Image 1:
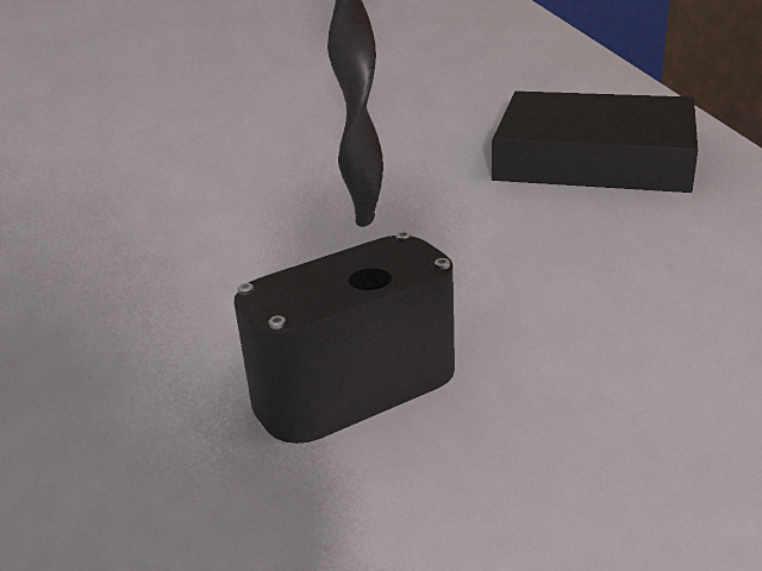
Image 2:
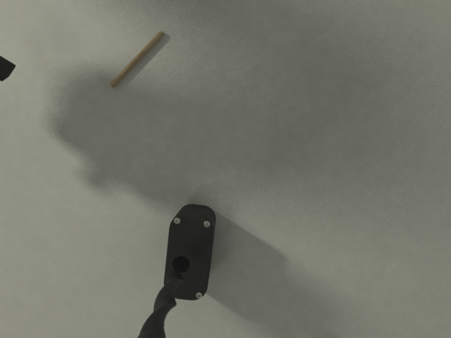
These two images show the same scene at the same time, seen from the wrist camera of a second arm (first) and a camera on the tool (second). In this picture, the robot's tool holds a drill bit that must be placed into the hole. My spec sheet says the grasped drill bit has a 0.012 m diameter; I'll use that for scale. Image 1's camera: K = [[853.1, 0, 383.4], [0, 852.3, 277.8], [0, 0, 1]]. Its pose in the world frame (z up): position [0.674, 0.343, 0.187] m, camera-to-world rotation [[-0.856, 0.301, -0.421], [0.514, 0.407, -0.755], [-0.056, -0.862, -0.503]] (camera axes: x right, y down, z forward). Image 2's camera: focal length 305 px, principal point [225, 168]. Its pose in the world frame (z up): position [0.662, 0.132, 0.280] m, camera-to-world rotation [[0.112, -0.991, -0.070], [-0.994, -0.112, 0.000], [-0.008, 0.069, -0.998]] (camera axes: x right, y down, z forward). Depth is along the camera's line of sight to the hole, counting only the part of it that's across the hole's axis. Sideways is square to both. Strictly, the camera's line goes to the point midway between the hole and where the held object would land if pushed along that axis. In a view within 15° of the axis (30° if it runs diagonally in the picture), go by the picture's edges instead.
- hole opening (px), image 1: [370, 279]
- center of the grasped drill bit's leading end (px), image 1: [365, 217]
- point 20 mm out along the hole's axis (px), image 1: [365, 216]
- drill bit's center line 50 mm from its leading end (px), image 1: [350, 34]
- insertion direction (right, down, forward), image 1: [0.06, 0.86, 0.50]
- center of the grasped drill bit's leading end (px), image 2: [176, 275]
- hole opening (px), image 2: [181, 264]
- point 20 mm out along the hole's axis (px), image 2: [176, 276]
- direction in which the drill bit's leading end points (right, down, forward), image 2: [0.00, -0.07, 1.00]
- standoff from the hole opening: 19.9 mm
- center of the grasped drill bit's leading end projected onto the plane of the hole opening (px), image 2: [181, 264]
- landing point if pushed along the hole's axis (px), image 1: [369, 279]
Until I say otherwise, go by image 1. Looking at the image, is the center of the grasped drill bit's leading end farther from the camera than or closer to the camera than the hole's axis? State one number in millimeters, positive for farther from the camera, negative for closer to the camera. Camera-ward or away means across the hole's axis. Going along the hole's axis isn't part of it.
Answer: -0.1
